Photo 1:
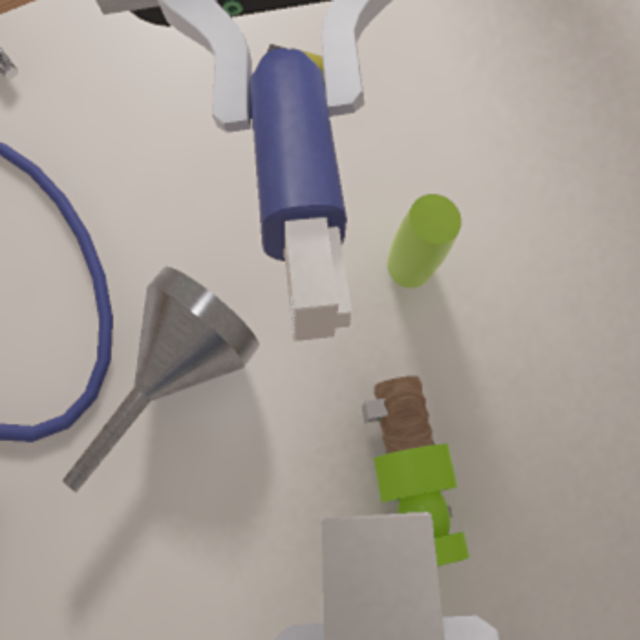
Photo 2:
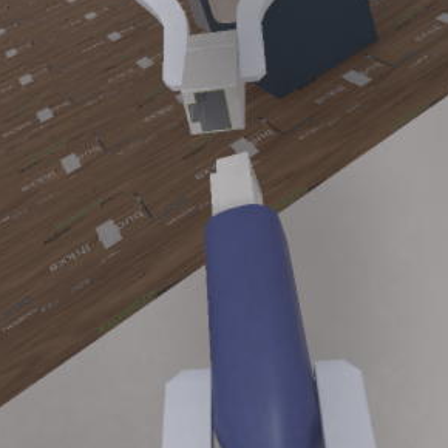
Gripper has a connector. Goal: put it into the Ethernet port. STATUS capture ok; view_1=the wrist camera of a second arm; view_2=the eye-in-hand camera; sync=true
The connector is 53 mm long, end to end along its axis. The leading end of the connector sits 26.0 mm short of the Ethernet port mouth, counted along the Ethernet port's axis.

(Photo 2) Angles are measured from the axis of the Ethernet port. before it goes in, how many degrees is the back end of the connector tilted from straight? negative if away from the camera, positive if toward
+2°
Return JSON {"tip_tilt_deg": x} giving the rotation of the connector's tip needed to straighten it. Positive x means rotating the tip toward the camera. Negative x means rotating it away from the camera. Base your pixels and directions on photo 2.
{"tip_tilt_deg": 2}
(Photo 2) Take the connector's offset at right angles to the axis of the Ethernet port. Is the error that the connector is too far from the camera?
No
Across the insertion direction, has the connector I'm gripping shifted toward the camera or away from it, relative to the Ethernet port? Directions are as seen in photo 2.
It has shifted toward the camera.
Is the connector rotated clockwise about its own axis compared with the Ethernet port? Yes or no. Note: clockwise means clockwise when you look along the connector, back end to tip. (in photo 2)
No
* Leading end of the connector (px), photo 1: (315, 324)
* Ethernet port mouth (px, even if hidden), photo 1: (377, 526)
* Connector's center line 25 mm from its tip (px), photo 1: (298, 186)
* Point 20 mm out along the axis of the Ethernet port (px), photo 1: (367, 374)
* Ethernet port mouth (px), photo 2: (213, 110)
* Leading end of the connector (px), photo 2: (238, 175)
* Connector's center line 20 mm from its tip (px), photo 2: (249, 261)
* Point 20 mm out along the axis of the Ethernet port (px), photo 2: (209, 174)
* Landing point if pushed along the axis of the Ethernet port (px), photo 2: (239, 90)
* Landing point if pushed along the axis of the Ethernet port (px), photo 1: (319, 520)
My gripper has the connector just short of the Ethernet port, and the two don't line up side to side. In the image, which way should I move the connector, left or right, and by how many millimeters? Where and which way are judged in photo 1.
Right, 7.5 mm
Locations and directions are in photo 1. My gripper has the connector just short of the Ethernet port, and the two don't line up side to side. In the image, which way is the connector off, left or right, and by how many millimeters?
Left, 7.5 mm
